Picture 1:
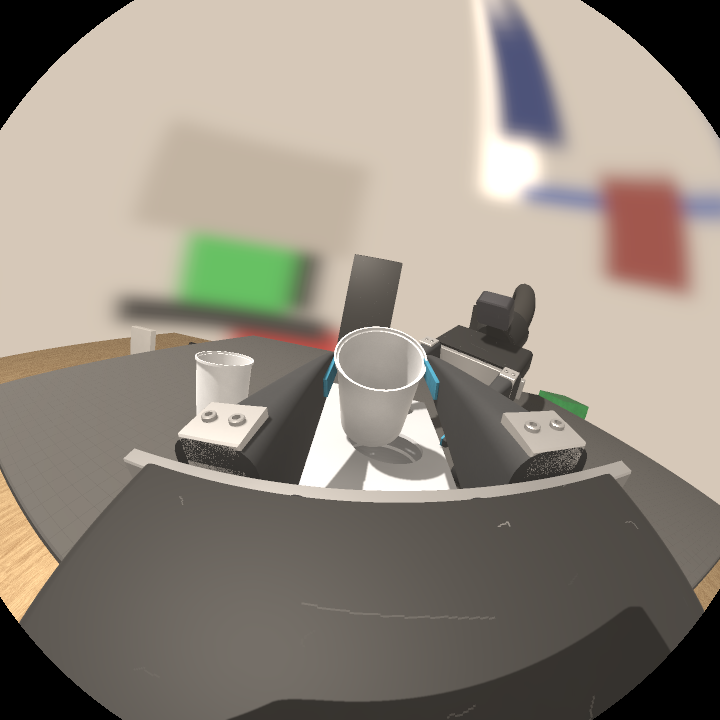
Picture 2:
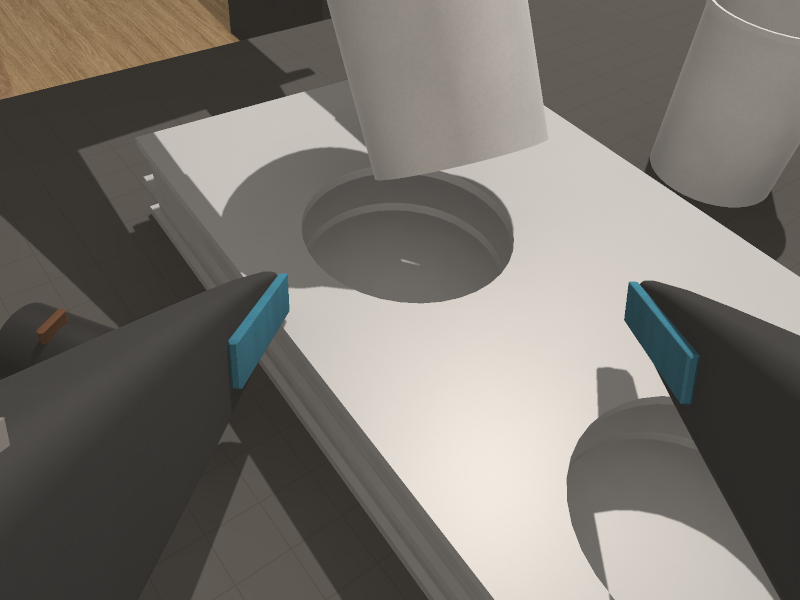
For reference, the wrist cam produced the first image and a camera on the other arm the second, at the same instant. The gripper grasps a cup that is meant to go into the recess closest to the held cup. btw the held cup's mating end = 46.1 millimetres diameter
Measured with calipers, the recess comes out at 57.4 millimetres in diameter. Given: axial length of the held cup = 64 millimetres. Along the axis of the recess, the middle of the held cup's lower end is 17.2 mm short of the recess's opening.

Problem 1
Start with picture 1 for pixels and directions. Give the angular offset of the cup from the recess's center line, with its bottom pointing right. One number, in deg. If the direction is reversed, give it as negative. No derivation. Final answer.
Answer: +1.2

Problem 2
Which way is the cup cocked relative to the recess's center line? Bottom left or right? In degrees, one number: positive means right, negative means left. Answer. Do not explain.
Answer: +1.2

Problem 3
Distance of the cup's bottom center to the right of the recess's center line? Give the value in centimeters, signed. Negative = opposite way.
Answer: -1.48

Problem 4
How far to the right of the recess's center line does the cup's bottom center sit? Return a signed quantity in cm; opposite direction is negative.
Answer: -1.48

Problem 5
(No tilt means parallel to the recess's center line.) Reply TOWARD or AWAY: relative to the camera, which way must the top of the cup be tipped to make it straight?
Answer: AWAY

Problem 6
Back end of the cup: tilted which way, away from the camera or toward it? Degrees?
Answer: Toward the camera, 35.5°

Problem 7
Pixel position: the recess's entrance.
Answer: (386, 443)

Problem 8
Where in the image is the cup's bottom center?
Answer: (372, 419)

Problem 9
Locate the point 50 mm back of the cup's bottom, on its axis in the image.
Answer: (378, 372)

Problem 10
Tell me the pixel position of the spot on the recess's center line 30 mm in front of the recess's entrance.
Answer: (395, 407)

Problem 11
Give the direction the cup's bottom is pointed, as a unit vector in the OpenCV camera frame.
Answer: [-0.04, 0.71, 0.70]

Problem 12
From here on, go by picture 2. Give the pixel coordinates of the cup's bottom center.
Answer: (460, 158)

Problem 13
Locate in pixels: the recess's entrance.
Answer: (408, 226)

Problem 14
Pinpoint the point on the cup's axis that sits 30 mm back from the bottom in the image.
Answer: (435, 40)

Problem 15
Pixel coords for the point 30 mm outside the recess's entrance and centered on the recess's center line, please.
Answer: (420, 130)

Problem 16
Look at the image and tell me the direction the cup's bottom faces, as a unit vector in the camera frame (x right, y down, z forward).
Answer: [0.23, 0.94, 0.25]

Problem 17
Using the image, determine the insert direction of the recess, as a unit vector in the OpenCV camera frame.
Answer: [-0.08, 0.69, 0.72]

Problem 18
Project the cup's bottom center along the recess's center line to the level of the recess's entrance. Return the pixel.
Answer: (451, 209)

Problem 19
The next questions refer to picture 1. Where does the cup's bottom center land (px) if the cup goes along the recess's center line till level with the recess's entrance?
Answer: (367, 439)

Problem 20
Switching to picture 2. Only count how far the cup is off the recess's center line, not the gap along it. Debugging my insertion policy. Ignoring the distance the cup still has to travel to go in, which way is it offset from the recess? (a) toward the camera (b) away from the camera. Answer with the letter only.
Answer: b

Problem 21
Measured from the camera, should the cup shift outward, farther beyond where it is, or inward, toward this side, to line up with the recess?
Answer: Inward
